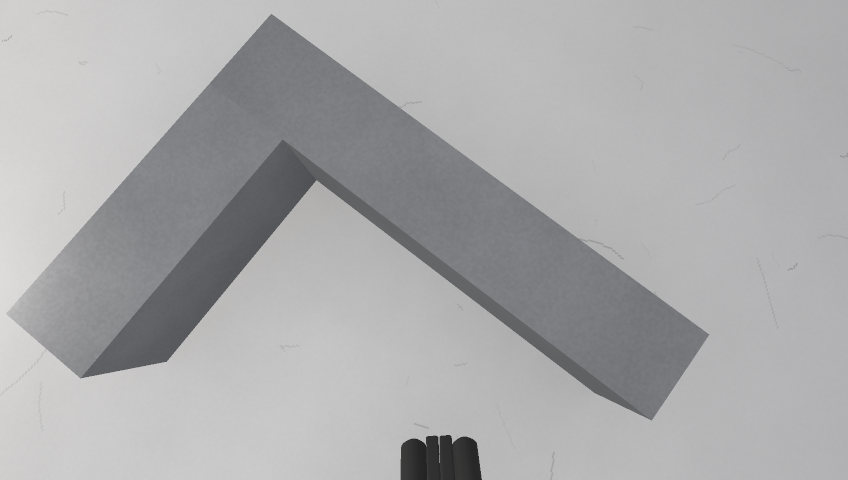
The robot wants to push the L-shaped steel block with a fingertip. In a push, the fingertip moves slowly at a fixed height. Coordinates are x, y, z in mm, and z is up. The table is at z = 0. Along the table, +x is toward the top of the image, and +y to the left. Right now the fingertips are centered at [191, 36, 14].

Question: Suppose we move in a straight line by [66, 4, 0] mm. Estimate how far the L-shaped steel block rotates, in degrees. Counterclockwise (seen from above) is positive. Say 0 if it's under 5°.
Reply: 29

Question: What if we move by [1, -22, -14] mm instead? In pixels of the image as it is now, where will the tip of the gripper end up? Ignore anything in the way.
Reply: [528, 444]
